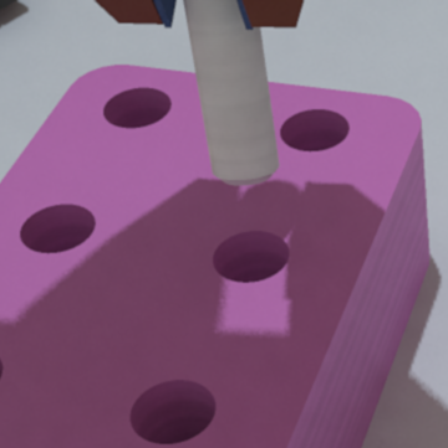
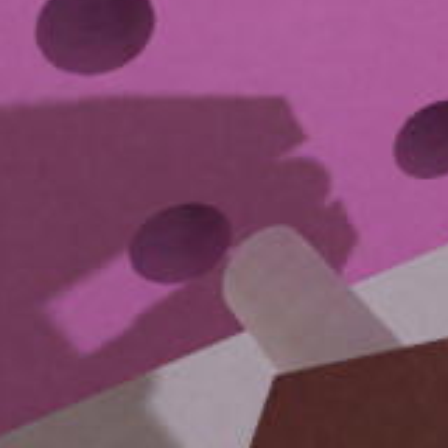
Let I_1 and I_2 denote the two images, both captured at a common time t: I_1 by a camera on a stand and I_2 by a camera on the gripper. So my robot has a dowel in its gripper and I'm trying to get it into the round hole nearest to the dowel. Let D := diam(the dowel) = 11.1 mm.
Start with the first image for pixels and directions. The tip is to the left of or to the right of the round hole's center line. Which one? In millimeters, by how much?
2 mm right
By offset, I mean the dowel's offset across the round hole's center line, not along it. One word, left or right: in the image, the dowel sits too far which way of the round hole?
right
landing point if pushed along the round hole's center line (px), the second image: x=243, y=205
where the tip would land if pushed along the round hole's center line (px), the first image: x=256, y=221
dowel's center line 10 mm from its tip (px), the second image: x=300, y=312
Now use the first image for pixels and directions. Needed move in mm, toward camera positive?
9 mm
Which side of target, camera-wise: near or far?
Far.
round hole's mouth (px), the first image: x=251, y=256
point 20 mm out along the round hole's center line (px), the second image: x=208, y=382
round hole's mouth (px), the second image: x=181, y=244
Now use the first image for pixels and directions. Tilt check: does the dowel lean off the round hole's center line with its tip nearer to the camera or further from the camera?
nearer
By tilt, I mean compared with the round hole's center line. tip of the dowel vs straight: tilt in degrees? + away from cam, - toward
-18°
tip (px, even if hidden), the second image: x=259, y=263
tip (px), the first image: x=247, y=177
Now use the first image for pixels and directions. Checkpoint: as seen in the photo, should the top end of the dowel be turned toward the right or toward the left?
left
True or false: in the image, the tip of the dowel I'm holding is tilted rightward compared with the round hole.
False
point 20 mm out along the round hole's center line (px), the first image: x=229, y=158
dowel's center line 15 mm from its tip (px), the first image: x=233, y=85
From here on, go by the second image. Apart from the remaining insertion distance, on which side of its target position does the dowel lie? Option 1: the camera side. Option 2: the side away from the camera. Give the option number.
1
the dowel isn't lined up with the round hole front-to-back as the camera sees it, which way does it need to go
back, away from the camera
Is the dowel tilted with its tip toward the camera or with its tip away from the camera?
It's tilted 7° with its tip away from the camera.
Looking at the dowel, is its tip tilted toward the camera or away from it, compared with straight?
away
